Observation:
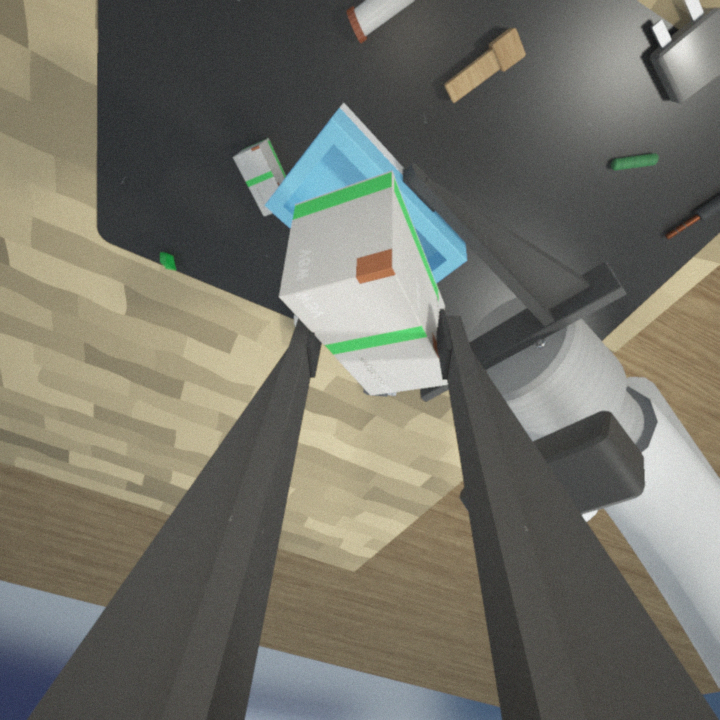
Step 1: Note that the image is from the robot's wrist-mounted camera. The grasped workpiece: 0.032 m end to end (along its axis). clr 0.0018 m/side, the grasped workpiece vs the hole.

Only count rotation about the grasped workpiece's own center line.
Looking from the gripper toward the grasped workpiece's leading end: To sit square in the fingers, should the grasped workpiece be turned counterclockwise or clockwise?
clockwise

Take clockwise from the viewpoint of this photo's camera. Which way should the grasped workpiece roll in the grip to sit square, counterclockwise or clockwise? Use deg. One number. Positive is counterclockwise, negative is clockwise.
-21

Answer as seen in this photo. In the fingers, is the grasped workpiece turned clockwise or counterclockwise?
counterclockwise

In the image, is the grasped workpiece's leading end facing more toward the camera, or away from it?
away
